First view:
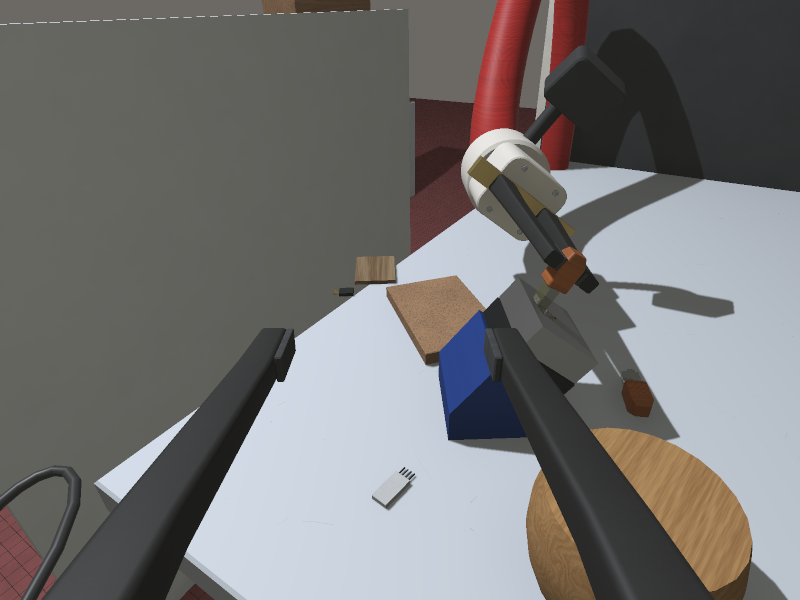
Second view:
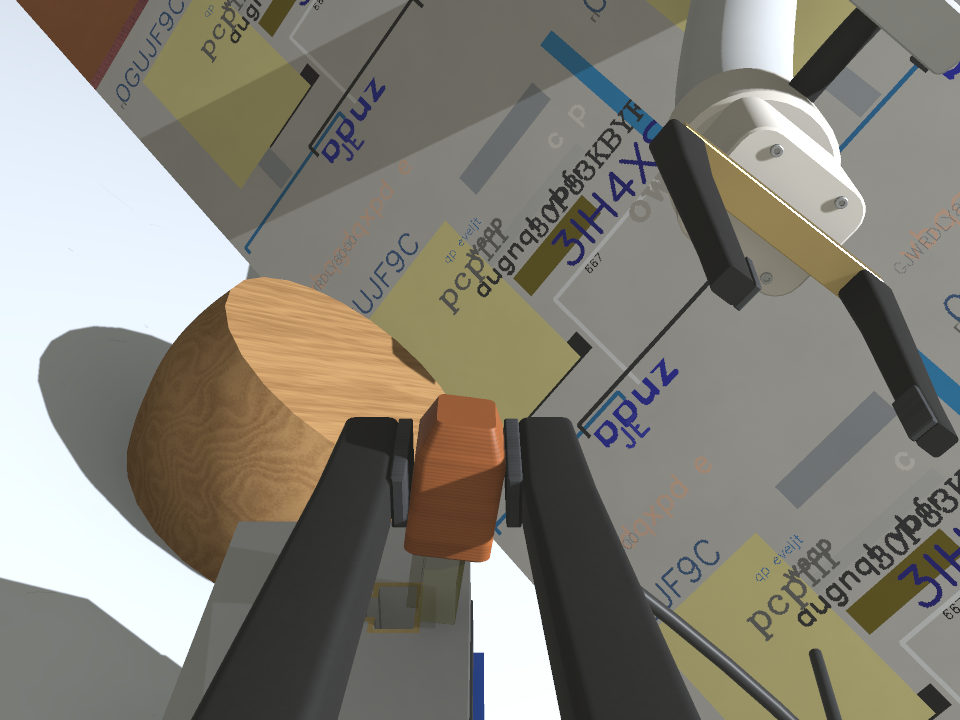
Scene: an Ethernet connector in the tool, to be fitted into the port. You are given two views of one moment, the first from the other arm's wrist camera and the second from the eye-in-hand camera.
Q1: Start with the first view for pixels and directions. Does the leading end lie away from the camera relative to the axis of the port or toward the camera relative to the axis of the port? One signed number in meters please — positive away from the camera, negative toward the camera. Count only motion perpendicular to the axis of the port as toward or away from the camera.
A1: -0.0034
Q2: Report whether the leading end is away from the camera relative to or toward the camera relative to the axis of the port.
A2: toward
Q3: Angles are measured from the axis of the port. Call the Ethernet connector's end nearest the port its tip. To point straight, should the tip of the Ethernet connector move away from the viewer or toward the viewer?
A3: toward
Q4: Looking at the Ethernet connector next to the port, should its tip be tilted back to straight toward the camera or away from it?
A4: Its tip should be tilted back toward the camera.
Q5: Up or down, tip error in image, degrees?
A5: Down 7°
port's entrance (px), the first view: [545, 311]
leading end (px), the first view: [538, 303]
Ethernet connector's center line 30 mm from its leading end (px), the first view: [568, 265]
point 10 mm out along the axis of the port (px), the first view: [556, 300]
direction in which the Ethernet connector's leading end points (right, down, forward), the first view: [-0.47, 0.77, 0.43]
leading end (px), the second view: [437, 602]
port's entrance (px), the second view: [396, 607]
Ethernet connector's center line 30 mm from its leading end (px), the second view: [459, 460]
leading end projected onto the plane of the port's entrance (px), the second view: [437, 610]
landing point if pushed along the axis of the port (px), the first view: [536, 305]
